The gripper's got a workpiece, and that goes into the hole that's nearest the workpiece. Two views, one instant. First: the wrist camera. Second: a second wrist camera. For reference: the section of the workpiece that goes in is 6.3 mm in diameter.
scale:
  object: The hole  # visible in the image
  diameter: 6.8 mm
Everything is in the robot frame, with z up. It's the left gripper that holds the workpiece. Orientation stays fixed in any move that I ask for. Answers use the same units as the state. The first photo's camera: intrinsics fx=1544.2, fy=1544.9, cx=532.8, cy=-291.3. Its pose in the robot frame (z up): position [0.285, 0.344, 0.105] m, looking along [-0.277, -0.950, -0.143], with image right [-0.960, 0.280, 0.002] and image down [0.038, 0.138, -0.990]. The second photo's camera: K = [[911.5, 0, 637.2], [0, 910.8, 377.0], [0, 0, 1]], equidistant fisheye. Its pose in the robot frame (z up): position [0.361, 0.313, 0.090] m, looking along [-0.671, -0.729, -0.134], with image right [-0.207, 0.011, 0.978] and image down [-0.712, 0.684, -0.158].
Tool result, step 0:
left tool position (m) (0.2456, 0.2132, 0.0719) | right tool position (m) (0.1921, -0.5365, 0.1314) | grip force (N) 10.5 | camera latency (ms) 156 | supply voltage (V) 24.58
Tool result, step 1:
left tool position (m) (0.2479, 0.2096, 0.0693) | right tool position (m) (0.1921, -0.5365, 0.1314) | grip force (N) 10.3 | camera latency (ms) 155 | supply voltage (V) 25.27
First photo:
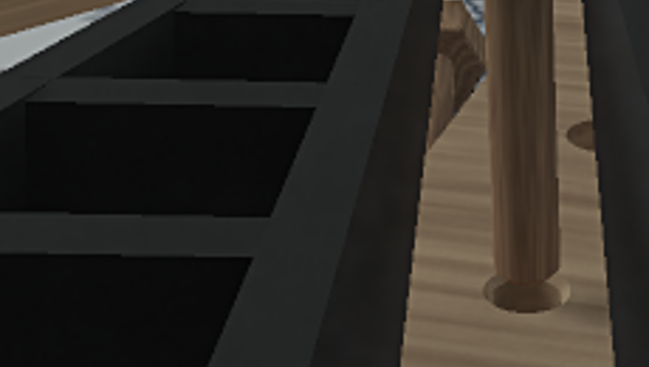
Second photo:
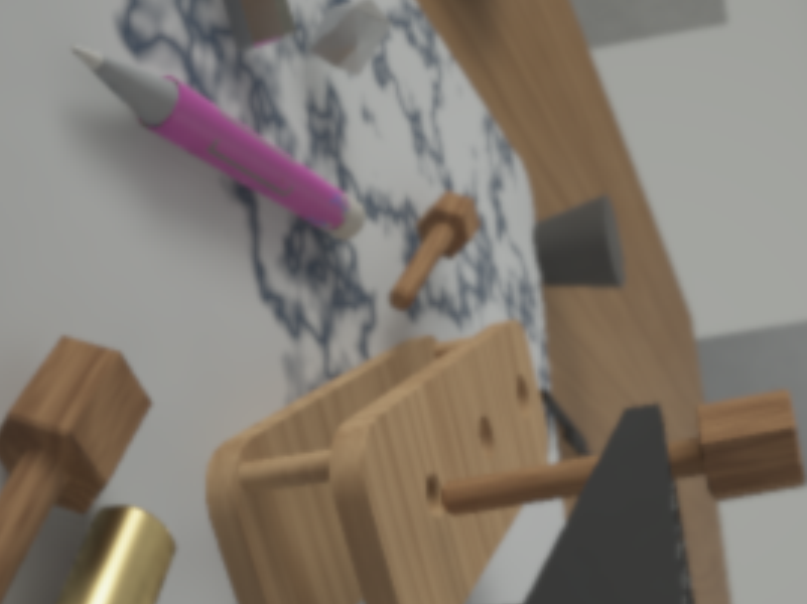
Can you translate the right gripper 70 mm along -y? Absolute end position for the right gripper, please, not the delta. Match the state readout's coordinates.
(0.1921, -0.6065, 0.1314)

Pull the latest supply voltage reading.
25.27 V
